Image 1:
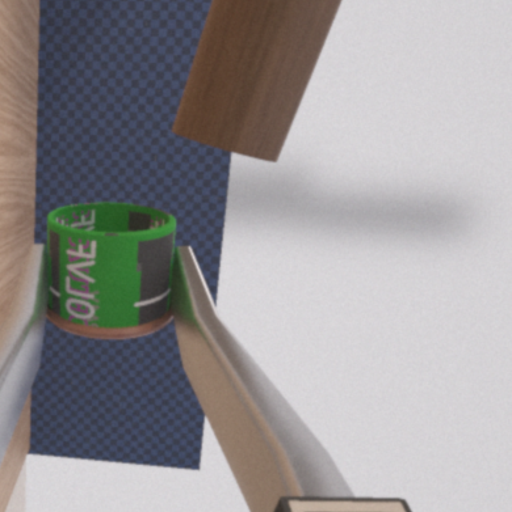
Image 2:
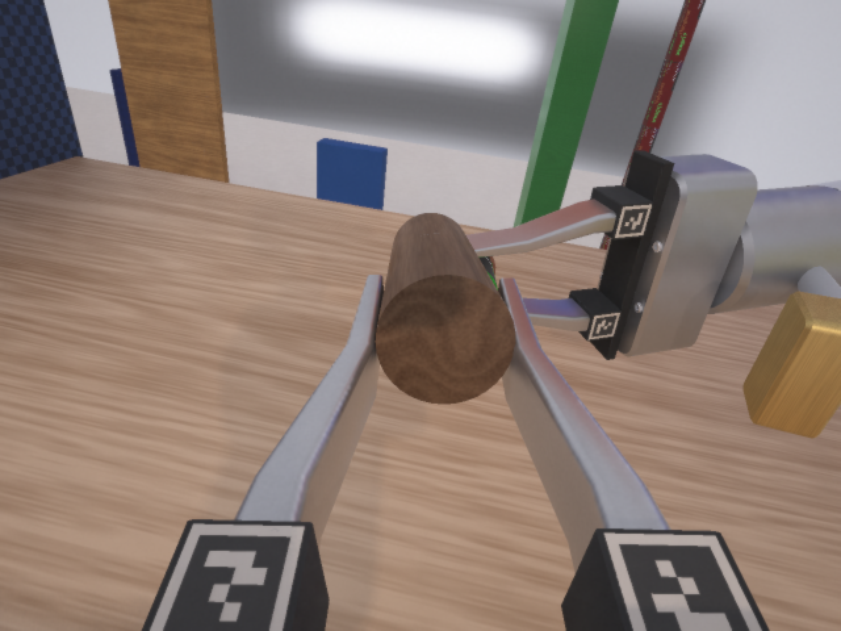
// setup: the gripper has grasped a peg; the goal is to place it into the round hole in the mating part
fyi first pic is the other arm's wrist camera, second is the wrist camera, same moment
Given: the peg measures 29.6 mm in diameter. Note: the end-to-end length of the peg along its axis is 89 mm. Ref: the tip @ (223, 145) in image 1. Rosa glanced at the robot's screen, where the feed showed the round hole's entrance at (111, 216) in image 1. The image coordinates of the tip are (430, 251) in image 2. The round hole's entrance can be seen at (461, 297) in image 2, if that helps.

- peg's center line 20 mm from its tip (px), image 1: (250, 69)
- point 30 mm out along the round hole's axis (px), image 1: (114, 91)
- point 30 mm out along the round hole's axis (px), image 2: (466, 337)
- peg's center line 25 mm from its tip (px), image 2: (433, 267)
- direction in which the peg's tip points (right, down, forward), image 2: [-0.01, -0.33, 0.94]
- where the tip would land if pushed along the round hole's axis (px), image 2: (430, 233)
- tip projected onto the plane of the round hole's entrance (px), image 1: (216, 204)
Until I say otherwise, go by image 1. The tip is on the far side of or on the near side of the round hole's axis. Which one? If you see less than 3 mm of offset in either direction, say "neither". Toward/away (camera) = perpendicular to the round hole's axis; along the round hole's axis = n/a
far side
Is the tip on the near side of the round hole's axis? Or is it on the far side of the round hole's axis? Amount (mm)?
far side, 19.9 mm
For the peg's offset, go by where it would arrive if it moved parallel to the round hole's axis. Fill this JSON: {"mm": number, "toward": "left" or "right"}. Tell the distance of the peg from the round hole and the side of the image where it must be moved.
{"mm": 28.1, "toward": "left"}
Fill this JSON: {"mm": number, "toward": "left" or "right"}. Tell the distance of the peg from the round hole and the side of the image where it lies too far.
{"mm": 28.1, "toward": "right"}
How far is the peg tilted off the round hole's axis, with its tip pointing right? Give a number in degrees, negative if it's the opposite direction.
-14
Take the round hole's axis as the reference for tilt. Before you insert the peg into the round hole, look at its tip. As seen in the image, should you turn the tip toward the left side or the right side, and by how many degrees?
The right side, 14 degrees
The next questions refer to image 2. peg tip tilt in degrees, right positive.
-3
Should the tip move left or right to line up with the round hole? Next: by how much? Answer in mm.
right, 11.9 mm
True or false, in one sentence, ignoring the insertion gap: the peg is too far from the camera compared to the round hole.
False, it is not too far from the camera.
